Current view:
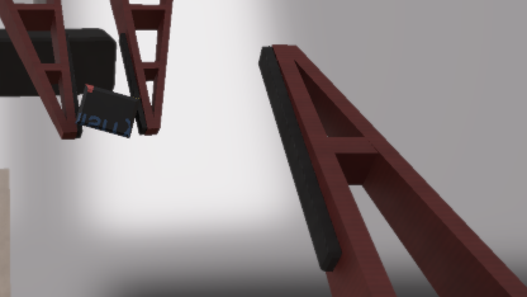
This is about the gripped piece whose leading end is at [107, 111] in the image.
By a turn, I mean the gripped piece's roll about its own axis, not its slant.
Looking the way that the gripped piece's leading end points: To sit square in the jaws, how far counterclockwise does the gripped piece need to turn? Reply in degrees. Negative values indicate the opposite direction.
-18

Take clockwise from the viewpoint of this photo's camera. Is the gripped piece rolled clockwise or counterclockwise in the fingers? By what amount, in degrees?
clockwise, 18 degrees
